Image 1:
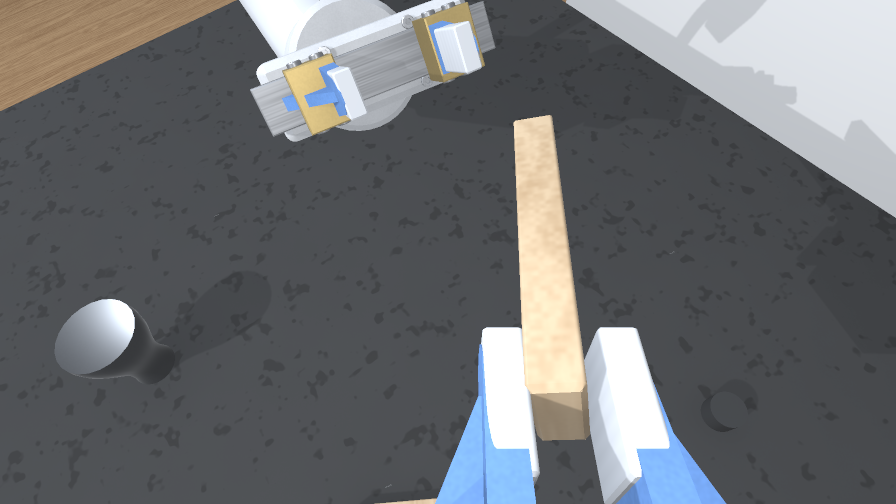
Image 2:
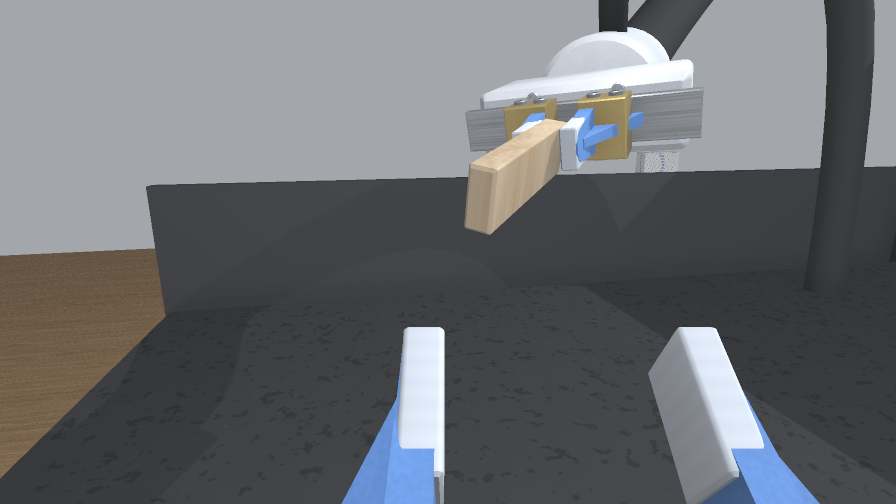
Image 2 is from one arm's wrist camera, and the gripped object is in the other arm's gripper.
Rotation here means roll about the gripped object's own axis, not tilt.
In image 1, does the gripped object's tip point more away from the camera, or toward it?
Away
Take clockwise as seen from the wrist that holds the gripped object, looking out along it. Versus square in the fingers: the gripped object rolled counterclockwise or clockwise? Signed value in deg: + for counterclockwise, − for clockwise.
14
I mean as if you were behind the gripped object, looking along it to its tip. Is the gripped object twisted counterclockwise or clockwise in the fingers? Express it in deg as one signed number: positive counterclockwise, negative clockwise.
14
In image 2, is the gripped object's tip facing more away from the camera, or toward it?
Toward
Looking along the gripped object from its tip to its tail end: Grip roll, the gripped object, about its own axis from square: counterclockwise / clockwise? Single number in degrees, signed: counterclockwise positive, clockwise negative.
-14
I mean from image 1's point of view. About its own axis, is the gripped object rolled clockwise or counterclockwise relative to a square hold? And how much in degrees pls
Counterclockwise, 14°
